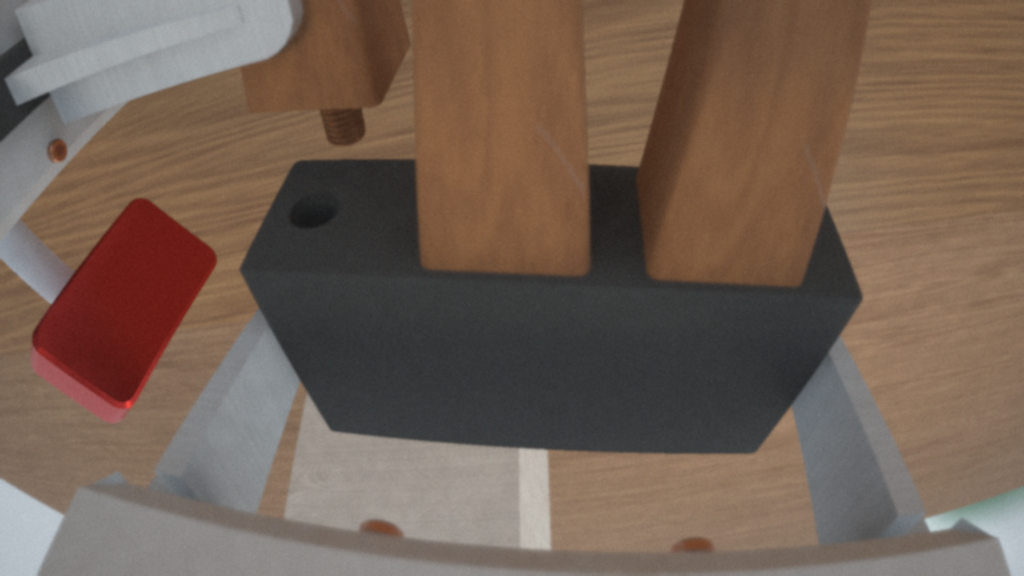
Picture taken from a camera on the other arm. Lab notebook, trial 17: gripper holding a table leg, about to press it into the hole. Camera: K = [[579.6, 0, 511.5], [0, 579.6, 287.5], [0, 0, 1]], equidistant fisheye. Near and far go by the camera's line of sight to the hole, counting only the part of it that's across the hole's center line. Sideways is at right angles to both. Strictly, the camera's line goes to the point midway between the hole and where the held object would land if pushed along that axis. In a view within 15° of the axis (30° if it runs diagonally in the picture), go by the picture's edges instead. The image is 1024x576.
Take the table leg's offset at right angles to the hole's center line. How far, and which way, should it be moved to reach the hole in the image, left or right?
9 mm left
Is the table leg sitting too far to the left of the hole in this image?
No
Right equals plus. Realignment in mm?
-9 mm
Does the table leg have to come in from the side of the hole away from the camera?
Yes
